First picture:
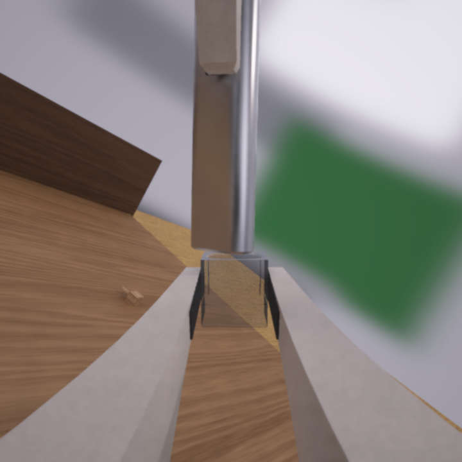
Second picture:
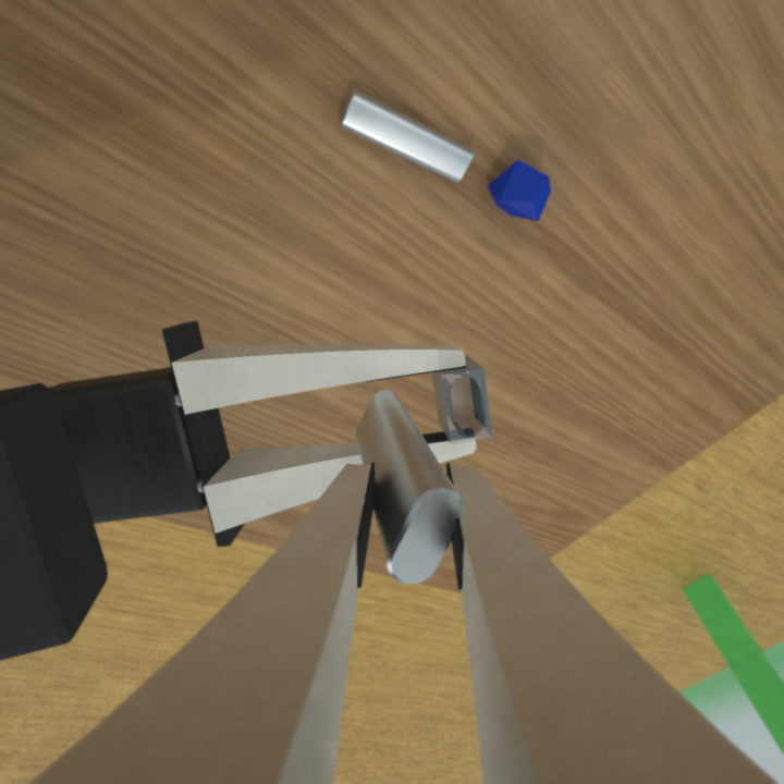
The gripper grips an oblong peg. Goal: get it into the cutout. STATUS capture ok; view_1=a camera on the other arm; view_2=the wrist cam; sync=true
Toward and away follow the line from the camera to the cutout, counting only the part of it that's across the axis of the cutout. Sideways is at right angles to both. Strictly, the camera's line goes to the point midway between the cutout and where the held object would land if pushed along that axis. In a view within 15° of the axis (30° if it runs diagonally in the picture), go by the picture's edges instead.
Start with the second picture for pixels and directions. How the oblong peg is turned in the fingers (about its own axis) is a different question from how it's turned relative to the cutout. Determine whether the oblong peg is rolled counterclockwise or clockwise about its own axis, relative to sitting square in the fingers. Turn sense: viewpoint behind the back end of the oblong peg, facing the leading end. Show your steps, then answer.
Across its leading end, its midline runs from x=365, y=443 to x=390, y=393
Square in the fingers, that would run from x=378, y=445 to x=377, y=390
So it's rolled about 27° clockwise
Answer: Clockwise

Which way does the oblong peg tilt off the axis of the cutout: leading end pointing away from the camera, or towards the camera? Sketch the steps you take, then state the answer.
If it were straight, the oblong peg would be seen about 16° from end-on
It's seen about 18° from end-on
Its back end leans 18 - 16 = 2° away from the camera, so its leading end points towards the camera
Answer: Towards

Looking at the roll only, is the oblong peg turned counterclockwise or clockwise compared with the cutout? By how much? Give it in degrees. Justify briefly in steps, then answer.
Across its leading end, its midline runs from x=365, y=443 to x=390, y=393
Matched to the cutout, that would run from x=382, y=445 to x=373, y=391
So it's rolled about 35° clockwise
Answer: Clockwise, 35°

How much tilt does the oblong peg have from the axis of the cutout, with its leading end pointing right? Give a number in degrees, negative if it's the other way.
-3

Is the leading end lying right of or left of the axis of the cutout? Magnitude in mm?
Left, 29.1 mm

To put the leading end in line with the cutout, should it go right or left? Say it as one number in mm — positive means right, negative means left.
+29.1

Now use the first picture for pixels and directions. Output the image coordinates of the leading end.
x=221, y=250

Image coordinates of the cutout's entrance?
x=234, y=255

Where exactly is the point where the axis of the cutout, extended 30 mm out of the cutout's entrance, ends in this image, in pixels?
x=234, y=180

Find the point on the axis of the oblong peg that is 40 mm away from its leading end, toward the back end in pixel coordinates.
x=224, y=113

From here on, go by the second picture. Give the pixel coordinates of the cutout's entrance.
x=467, y=406

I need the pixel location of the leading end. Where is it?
x=377, y=418

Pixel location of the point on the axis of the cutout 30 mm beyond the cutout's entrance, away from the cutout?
x=489, y=432

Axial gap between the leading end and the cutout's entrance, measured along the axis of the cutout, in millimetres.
8.6 mm

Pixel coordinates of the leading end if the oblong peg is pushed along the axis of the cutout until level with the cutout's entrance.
x=376, y=411

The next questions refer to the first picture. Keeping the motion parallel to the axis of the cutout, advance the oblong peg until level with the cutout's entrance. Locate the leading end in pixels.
x=221, y=278
